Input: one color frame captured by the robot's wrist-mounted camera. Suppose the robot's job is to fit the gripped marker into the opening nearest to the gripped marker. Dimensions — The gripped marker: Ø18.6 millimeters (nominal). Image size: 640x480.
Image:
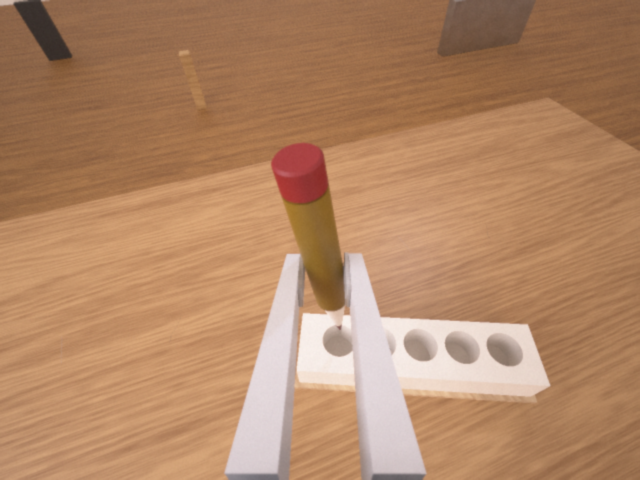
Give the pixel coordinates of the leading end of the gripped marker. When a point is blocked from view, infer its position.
(340, 328)

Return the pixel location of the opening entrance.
(339, 340)

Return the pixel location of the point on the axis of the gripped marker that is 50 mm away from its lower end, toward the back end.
(330, 290)

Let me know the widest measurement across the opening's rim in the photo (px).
33 px

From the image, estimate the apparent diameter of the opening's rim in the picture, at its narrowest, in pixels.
32 px

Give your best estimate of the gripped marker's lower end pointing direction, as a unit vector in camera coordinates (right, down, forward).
[0.15, 0.63, 0.76]

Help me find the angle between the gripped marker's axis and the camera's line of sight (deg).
25 degrees

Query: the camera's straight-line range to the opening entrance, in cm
23.9 cm

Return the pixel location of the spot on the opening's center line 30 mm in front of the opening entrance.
(340, 321)

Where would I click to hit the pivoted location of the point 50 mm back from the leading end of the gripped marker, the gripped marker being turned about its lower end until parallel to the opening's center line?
(342, 290)

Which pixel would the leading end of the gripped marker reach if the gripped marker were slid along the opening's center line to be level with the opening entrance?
(339, 338)
